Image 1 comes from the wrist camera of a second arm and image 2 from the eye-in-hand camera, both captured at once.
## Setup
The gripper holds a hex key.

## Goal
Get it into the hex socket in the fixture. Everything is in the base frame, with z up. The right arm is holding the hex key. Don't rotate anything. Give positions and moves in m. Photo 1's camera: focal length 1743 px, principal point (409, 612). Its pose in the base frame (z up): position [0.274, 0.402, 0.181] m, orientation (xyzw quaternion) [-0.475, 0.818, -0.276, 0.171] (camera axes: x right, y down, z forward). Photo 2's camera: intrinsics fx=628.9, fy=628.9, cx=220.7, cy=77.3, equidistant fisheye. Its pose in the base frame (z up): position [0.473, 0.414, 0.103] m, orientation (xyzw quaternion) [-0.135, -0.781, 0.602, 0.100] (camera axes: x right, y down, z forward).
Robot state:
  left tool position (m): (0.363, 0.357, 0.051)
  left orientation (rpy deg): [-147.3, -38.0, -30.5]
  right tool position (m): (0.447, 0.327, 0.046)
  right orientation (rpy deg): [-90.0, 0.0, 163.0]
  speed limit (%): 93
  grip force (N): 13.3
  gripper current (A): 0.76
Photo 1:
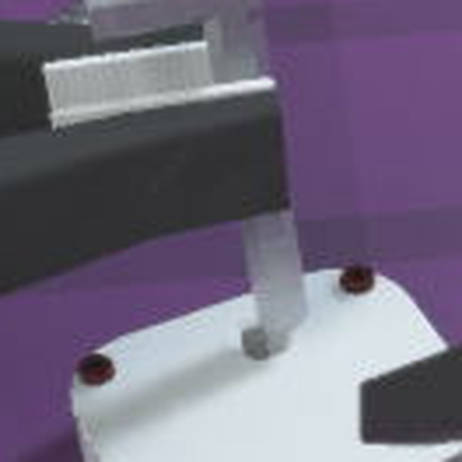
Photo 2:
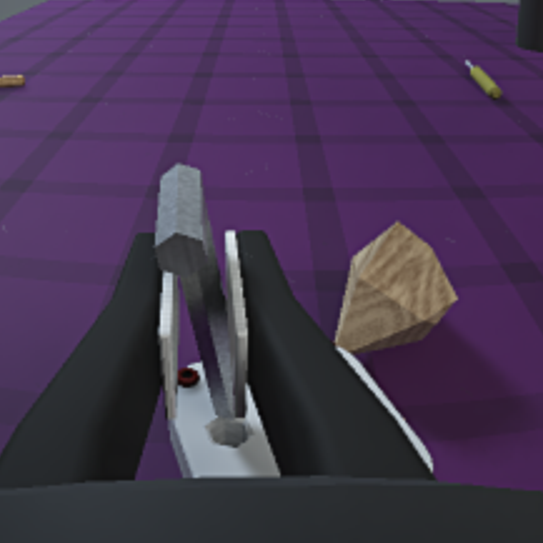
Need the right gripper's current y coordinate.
0.327

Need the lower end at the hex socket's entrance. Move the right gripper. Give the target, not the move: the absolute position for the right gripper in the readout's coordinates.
(0.449, 0.330, 0.043)

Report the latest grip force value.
13.3 N

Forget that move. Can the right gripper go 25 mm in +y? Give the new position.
(0.447, 0.352, 0.046)
